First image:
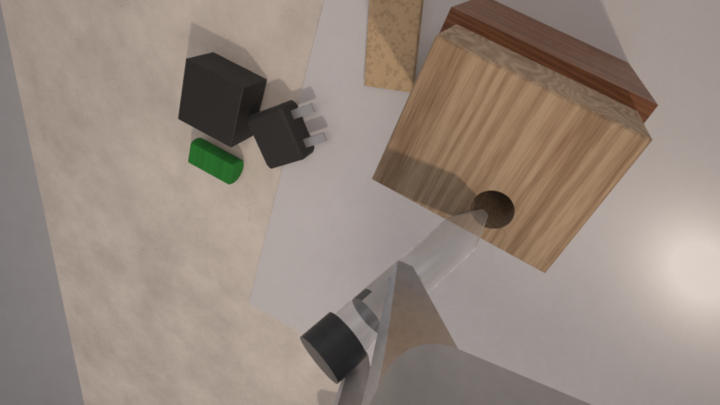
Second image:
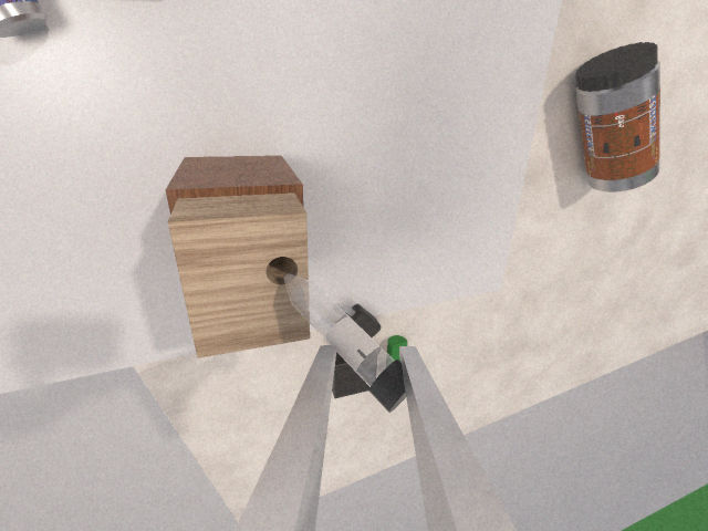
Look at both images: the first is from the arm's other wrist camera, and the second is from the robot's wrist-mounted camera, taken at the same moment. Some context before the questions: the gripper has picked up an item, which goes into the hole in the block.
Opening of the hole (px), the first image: (492, 209)
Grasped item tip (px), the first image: (483, 213)
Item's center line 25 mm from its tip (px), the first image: (440, 252)
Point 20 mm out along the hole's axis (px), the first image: (485, 234)
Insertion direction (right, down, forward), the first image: [0.36, -0.42, 0.83]
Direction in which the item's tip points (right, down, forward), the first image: [0.74, -0.55, 0.39]
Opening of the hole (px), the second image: (282, 270)
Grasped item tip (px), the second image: (286, 276)
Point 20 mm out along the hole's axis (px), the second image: (287, 290)
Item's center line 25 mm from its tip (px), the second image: (317, 307)
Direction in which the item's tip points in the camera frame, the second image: [-0.68, -0.60, 0.42]
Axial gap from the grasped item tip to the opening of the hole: 2.4 mm
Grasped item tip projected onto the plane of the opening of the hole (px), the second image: (286, 274)
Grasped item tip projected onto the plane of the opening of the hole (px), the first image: (484, 210)

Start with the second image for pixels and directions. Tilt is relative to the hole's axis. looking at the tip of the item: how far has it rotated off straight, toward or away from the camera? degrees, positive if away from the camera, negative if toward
-26°

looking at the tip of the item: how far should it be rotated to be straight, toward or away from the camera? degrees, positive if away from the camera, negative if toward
+26°

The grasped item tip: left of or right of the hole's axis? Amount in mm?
Right, 1.4 mm

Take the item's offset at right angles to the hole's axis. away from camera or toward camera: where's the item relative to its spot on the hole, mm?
away from camera, 2.6 mm

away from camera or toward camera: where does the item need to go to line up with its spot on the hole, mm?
toward camera, 2.6 mm

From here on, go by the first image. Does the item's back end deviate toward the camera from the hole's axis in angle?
No

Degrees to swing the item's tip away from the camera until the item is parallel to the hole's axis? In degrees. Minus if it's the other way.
24
